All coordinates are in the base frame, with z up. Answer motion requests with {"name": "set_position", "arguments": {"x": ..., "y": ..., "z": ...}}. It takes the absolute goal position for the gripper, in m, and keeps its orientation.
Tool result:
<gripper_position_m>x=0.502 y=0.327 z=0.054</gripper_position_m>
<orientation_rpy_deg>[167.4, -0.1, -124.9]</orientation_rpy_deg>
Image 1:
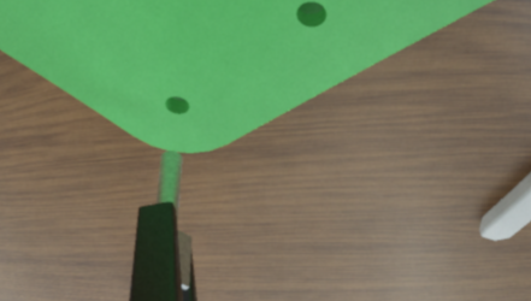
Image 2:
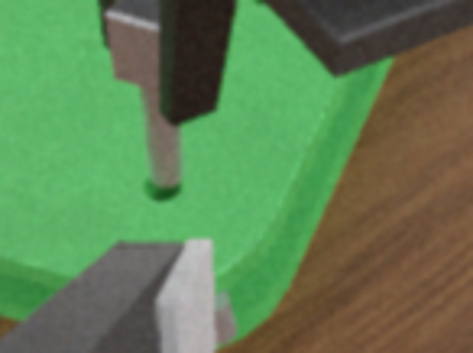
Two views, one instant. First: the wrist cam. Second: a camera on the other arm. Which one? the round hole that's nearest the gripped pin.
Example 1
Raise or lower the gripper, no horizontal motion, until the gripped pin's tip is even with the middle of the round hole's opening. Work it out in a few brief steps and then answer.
Now at x=0.502 y=0.327 z=0.054
Move by x=0.000 y=0.000 z=-0.012
x: 0.502 + 0.000 = 0.502
y: 0.327 + 0.000 = 0.327
z: 0.054 - 0.012 = 0.042
=> {"name": "set_position", "arguments": {"x": 0.502, "y": 0.327, "z": 0.042}}
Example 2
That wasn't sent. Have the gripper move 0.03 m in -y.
{"name": "set_position", "arguments": {"x": 0.502, "y": 0.297, "z": 0.054}}
